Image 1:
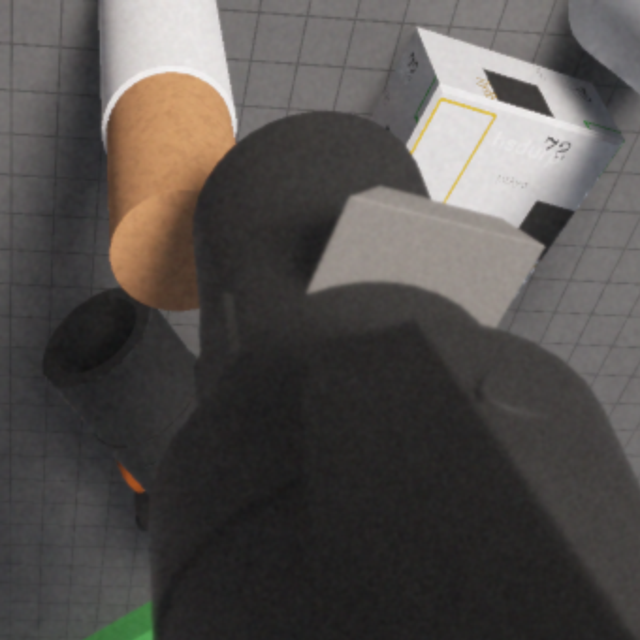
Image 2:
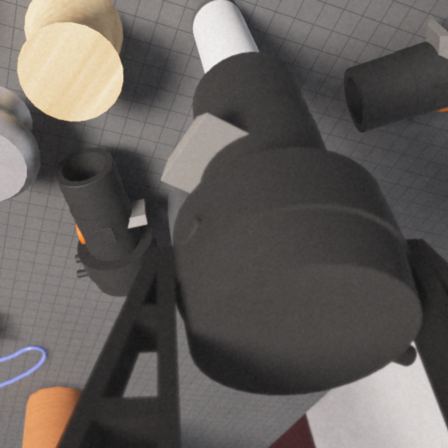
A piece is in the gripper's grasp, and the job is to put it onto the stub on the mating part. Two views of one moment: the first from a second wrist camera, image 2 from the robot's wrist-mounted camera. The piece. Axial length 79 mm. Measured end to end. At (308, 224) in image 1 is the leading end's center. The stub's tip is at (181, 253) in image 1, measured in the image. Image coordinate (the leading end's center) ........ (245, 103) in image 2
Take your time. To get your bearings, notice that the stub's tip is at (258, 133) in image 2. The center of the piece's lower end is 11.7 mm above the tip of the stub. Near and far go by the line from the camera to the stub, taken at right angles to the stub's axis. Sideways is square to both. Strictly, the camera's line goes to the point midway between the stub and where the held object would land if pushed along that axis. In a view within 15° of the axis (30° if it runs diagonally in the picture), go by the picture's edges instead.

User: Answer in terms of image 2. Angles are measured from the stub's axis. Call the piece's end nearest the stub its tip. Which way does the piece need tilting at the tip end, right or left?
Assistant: Left

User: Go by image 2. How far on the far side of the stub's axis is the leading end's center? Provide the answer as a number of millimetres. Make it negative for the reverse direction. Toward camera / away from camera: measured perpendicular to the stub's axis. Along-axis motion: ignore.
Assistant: -19.6
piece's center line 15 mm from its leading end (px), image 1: (324, 289)
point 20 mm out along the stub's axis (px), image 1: (190, 344)
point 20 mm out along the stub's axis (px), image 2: (272, 170)
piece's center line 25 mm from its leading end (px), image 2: (258, 156)
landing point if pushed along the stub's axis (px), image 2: (237, 82)
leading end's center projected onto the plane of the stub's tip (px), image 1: (297, 173)
